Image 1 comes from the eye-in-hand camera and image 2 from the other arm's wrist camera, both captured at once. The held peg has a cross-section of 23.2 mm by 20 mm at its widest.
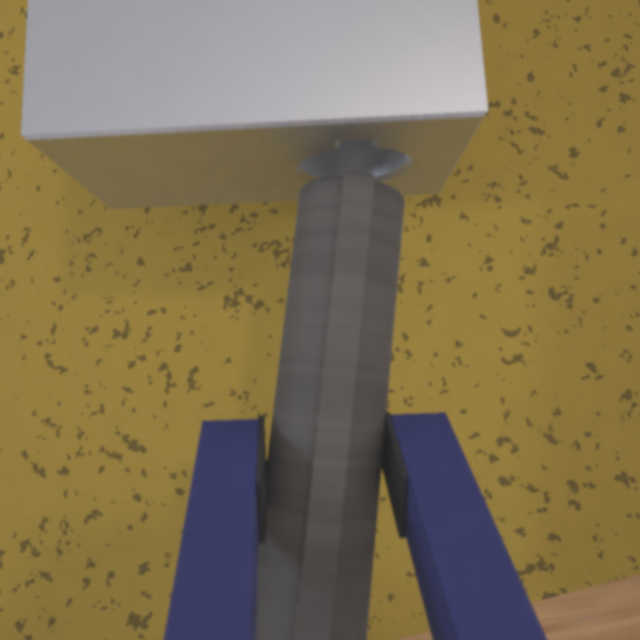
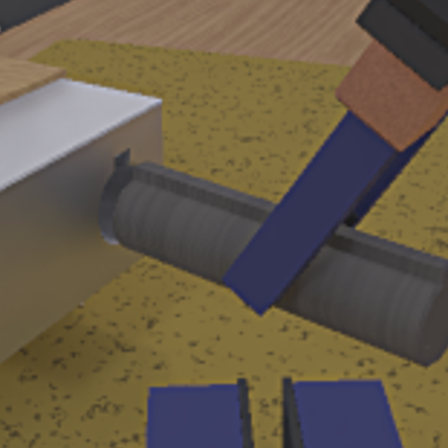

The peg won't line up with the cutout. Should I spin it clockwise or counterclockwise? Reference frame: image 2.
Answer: Spin it 4° counterclockwise.
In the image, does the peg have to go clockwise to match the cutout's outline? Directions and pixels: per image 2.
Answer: No.
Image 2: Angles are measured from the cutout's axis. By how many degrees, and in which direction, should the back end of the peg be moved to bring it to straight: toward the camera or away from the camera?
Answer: 8°, away from the camera
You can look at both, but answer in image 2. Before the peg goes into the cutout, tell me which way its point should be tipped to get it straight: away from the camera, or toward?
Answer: Toward
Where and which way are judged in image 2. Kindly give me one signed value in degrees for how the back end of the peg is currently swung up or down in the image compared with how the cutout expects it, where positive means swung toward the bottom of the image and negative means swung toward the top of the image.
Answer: +4°
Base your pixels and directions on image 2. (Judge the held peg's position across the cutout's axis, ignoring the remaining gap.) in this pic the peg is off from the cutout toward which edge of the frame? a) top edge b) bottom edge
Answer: b
